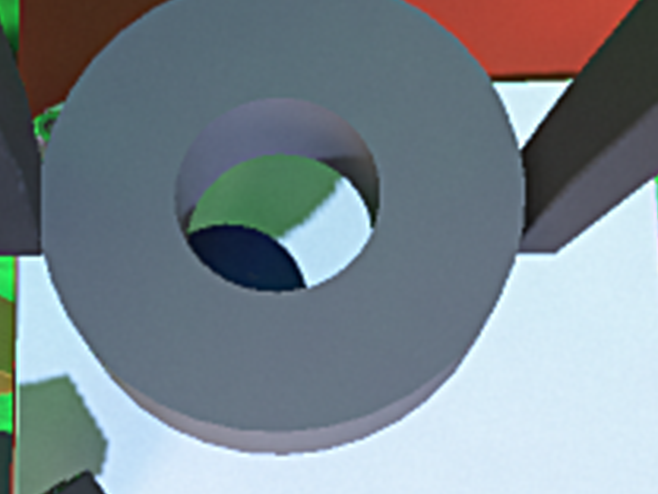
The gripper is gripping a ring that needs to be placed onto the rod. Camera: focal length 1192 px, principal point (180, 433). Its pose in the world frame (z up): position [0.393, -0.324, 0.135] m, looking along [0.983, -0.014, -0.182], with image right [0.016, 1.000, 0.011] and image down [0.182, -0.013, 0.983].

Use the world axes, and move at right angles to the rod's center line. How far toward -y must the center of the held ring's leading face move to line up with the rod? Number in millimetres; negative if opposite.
+6.5

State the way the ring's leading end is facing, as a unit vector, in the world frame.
[1.00, 0.08, 0.00]

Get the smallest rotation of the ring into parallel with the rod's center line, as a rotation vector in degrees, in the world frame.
[0, 0, -2]

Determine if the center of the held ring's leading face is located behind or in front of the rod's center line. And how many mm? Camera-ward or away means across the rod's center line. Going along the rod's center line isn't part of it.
3.9 mm behind

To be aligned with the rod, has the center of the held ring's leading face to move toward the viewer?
yes
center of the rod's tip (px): (226, 301)
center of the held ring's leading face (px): (278, 240)
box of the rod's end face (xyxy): [145, 224, 307, 380]
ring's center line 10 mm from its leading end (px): (277, 209)
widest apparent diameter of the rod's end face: 163 px
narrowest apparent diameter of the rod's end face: 156 px
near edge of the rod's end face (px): (226, 381)
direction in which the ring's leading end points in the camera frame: [0.10, 0.18, 0.98]
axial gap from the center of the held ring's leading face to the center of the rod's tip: 11.5 mm
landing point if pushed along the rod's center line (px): (277, 271)
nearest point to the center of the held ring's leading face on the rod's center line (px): (224, 273)
